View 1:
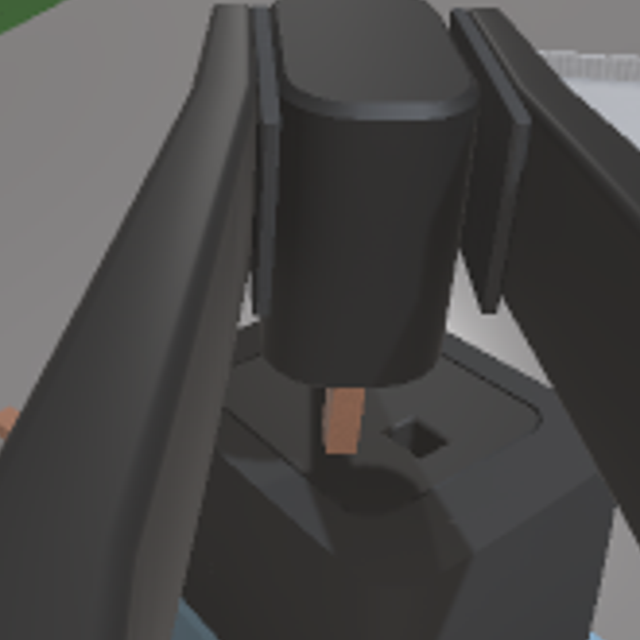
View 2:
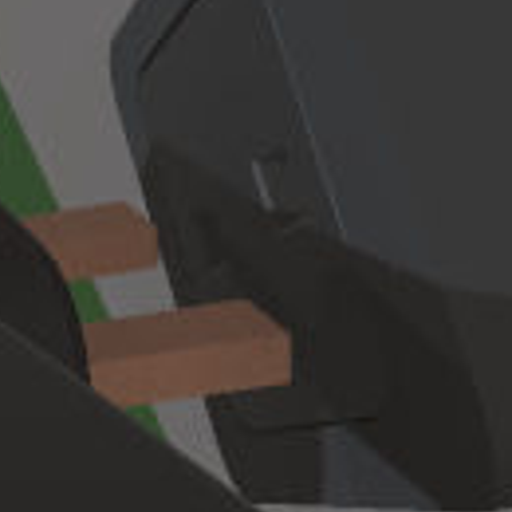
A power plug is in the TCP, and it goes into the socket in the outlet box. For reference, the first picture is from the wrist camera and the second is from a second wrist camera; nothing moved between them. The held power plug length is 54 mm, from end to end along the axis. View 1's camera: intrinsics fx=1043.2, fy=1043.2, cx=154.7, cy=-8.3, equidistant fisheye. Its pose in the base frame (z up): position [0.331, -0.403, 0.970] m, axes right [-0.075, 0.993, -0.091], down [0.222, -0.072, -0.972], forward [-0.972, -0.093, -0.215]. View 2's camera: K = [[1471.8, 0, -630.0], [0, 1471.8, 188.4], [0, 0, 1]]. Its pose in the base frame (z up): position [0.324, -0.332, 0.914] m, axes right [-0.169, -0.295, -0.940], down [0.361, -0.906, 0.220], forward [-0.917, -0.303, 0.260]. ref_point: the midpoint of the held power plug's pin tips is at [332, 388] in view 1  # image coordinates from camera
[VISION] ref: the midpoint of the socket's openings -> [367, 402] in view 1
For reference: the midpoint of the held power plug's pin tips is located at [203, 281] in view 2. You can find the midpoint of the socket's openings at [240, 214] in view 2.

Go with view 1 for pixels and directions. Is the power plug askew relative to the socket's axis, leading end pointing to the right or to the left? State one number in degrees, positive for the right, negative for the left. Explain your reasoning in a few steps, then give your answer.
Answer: Leading end at [332, 388]
50 mm back along its center line: [363, 69]
If it were straight, that would be at [320, 55]
The difference has a component of 42.1 px to the right
At about 8.11 px/mm, that's 42.1 / 8.11 = 5.2 mm
Its tail end leans asin(5.2 / 50) = 6° that way, so its leading end points to the left
=> -6

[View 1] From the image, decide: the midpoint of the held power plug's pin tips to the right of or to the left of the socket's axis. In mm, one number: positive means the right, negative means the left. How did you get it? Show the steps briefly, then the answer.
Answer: Leading end at [332, 388], socket at [367, 402]
Gap along the axis ≈ 3.4 mm
Pushed straight in, it lands at [332, 407]
Its miss has a component of 34.3 px to the left
Scale that way ≈ 6.89 px/mm
Offset = 34.3 / 6.89 = 5.0 mm
=> -5.0

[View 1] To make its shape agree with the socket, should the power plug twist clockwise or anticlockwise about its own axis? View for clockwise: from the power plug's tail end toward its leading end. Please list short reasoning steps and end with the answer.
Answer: Across its leading end, its midline runs from [318, 388] to [346, 388]
Matched to the socket, that would run from [321, 393] to [343, 383]
So it's rolled about 32° clockwise
=> anticlockwise

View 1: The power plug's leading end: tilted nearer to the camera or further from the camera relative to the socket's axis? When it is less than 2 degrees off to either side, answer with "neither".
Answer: further
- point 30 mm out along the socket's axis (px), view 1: [365, 219]
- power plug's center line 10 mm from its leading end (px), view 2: [76, 301]
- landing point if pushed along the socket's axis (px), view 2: [249, 272]
